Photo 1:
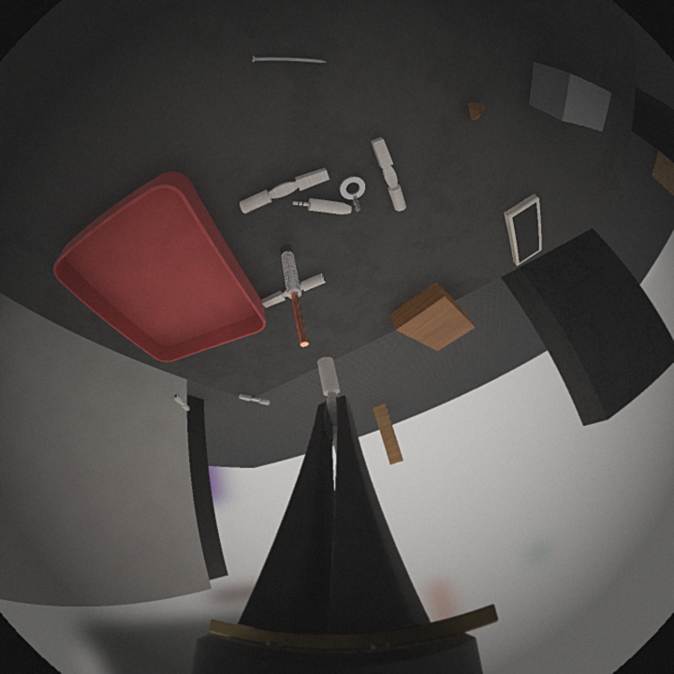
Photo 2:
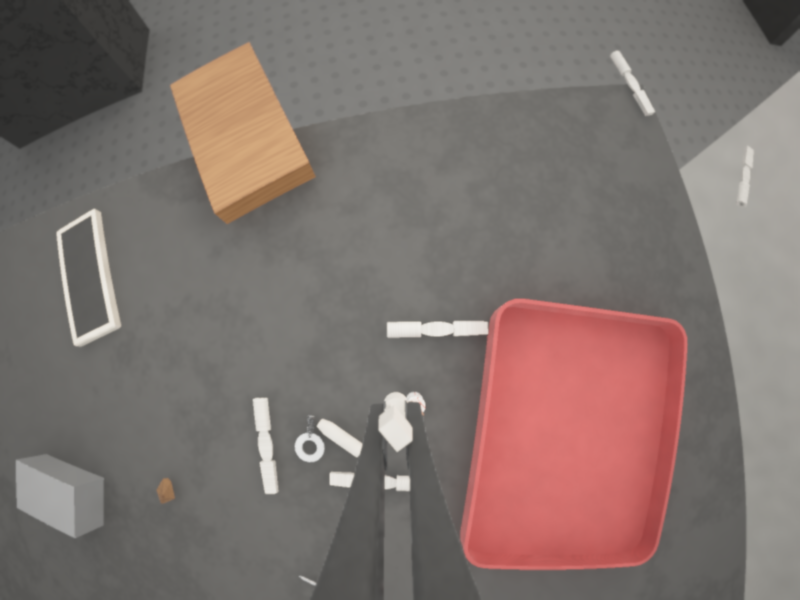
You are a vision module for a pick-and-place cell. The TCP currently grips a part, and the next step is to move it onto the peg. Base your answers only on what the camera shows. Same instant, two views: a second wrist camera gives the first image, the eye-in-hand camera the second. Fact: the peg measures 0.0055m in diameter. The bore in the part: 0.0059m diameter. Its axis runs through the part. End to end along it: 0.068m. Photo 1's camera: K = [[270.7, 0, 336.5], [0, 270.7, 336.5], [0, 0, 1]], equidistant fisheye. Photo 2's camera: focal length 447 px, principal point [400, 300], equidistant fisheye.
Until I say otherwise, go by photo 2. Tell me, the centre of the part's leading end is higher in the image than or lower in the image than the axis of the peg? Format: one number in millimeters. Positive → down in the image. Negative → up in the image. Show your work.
Leading end at [395, 404], peg at [417, 414]
Gap along the axis ≈ 13.7 mm
Pushed straight on, it lands at [396, 401]
Its miss has a component of 12.7 px up in the image
Scale that way ≈ 2.14 px/mm
Offset = 12.7 / 2.14 = 5.9 mm
Final answer: -5.9

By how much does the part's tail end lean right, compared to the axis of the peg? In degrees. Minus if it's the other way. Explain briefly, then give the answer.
Leading end at [395, 404]
50 mm back along its center line: [395, 423]
If it were straight, that would be at [391, 416]
The difference has a component of 3.7 px right
At about 3.12 px/mm, that's 3.7 / 3.12 = 1.2 mm
Its tail end leans asin(1.2 / 50) = 1° that way, so its leading end points left
Final answer: 1

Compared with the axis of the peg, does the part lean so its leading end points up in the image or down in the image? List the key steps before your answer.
Leading end at [395, 404]
50 mm back along its center line: [395, 423]
If it were straight, that would be at [391, 416]
The difference has a component of 7.4 px down in the image
At about 3.07 px/mm, that's 7.4 / 3.07 = 2.4 mm
Its tail end leans asin(2.4 / 50) = 3° that way, so its leading end points up in the image
Final answer: Up
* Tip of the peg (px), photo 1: [304, 344]
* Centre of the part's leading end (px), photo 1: [325, 360]
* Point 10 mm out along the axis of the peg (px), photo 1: [307, 357]
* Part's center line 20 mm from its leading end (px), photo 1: [330, 388]
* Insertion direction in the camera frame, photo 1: [-0.24, -0.82, 0.52]
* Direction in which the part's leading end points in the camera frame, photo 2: [-0.01, 0.10, 0.99]
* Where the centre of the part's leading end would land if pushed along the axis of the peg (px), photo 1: [320, 343]
